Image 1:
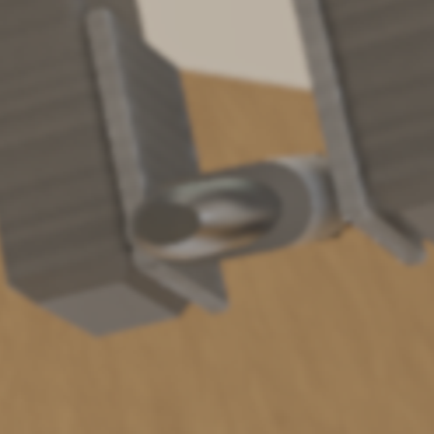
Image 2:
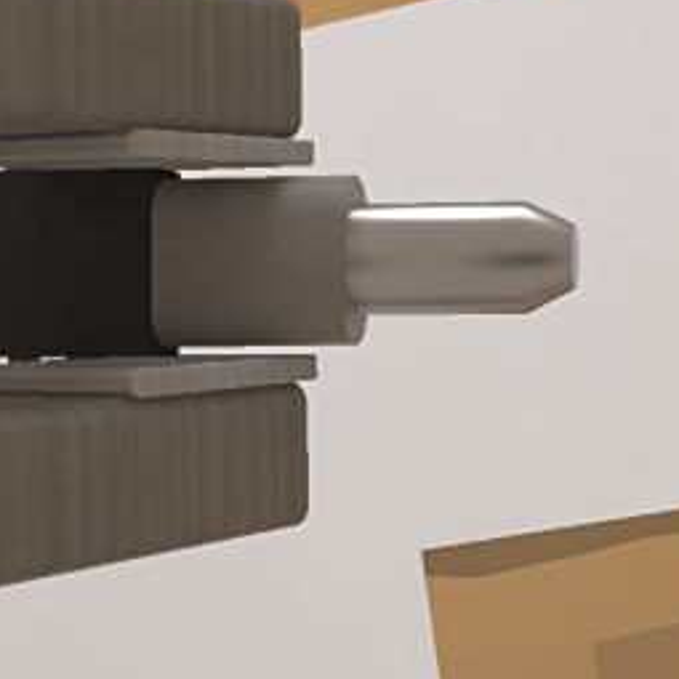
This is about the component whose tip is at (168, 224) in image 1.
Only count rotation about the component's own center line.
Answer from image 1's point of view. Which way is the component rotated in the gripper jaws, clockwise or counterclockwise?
clockwise

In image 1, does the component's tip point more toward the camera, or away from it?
toward

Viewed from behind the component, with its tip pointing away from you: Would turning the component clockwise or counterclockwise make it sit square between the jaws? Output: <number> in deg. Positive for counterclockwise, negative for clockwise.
-3

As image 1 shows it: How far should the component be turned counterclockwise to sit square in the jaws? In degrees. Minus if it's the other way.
+3
